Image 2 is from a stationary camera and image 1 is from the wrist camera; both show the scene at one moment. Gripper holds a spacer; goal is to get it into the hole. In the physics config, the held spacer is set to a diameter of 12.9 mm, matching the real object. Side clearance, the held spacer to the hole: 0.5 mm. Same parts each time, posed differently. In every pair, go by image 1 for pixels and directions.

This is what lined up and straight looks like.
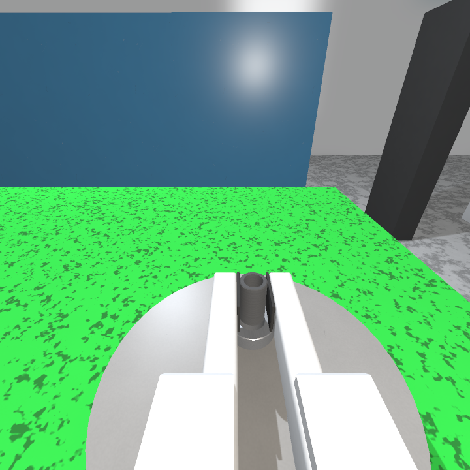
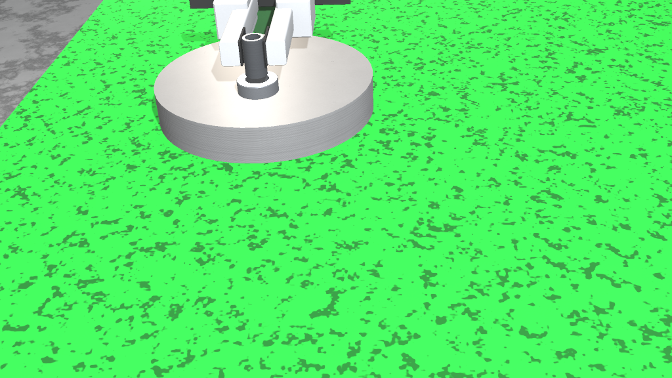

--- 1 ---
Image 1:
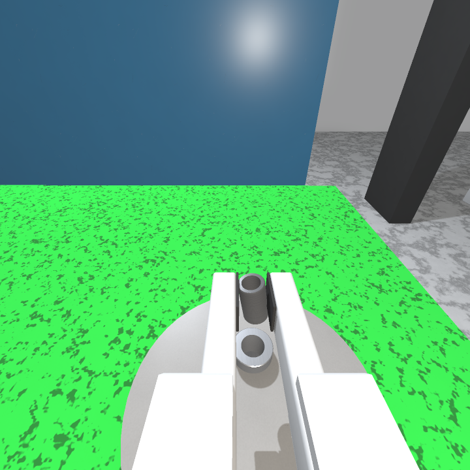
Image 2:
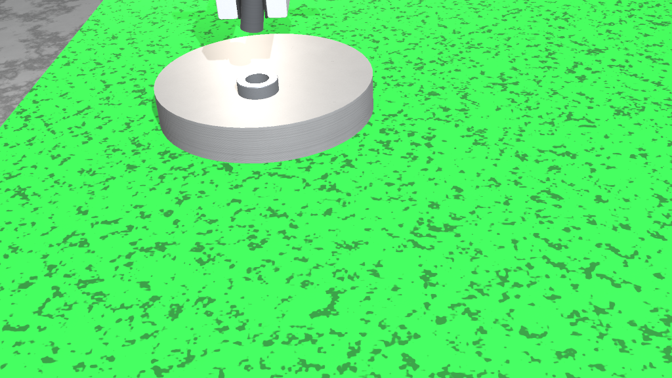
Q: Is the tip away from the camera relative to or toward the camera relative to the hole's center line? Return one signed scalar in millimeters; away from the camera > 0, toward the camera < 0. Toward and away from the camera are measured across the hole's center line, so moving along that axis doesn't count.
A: 0

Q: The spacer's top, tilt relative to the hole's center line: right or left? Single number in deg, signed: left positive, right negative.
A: +8.1

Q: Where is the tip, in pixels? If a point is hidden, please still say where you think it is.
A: [255, 313]

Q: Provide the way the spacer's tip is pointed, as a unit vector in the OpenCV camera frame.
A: [0.14, 0.81, 0.57]

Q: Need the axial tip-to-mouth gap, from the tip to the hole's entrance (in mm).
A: 31
